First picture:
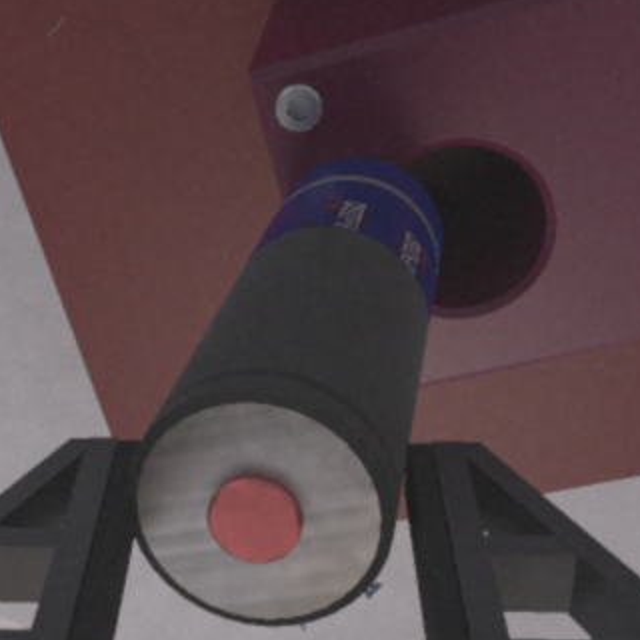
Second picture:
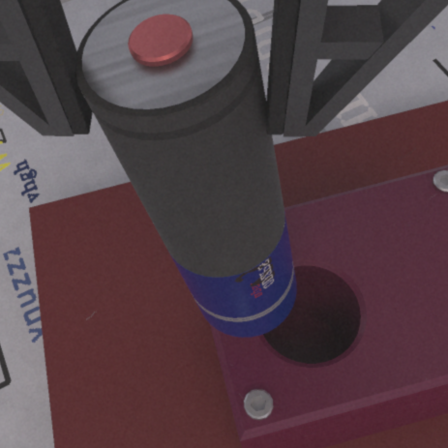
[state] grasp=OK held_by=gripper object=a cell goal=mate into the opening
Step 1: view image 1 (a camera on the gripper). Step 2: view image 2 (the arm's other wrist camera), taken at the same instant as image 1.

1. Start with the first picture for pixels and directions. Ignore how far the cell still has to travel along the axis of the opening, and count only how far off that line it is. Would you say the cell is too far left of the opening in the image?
Yes
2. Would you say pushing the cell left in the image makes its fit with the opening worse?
Yes
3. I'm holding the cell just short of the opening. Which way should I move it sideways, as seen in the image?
Right.
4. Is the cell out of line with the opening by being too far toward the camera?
Yes
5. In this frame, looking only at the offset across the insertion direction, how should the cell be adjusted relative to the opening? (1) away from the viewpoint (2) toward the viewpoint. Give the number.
1
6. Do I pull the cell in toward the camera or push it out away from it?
Push it out away from the camera, 3.5 mm.
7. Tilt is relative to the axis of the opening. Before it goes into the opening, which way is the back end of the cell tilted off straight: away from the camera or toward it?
The back end is tilted 3° toward the camera.
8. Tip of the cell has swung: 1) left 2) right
2
